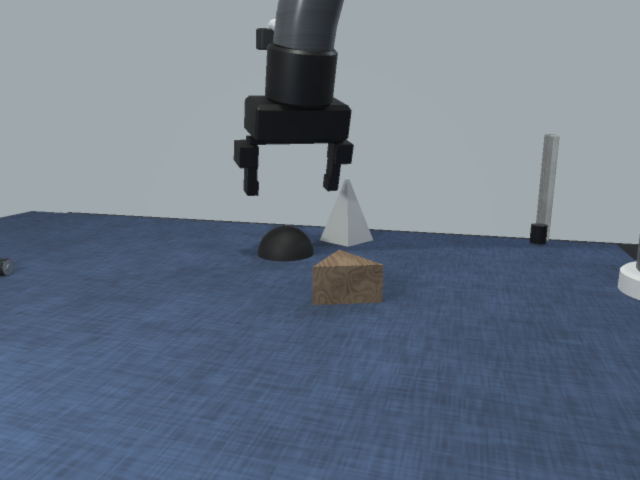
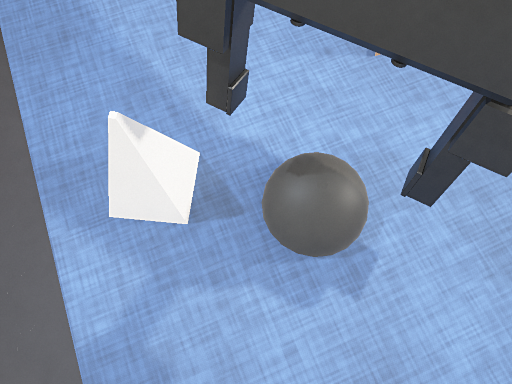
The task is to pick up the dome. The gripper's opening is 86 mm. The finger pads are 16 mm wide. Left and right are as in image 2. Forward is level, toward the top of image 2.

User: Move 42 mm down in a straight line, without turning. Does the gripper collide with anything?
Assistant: No
